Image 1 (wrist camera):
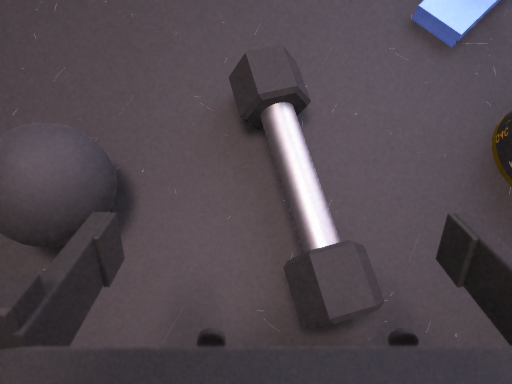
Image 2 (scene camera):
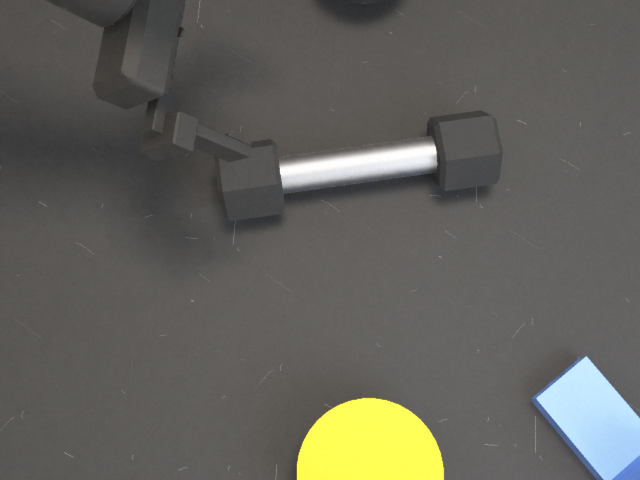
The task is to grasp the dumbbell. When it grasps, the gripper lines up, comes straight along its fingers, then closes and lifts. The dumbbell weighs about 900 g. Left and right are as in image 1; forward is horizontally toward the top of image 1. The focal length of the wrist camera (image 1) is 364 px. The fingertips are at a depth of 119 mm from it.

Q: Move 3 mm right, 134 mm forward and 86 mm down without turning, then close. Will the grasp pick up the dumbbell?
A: No.

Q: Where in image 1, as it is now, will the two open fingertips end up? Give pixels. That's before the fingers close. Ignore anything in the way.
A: (193, 68) and (349, 69)

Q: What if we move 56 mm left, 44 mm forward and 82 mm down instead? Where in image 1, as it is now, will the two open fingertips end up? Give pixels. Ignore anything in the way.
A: (81, 191) and (263, 192)

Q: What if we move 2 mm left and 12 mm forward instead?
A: (119, 200) and (429, 201)

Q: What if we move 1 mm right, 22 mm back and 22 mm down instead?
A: (135, 309) and (423, 308)
